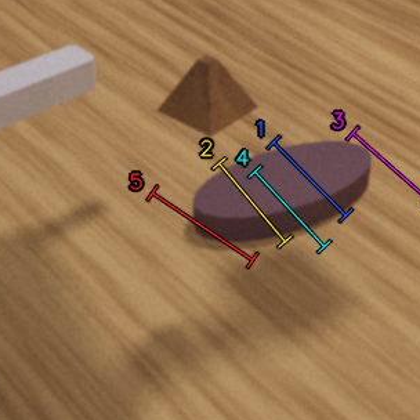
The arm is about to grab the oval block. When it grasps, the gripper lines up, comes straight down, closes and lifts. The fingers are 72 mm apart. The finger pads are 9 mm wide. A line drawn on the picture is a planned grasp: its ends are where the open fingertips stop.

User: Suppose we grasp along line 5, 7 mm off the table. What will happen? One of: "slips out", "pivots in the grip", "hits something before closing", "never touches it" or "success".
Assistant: slips out
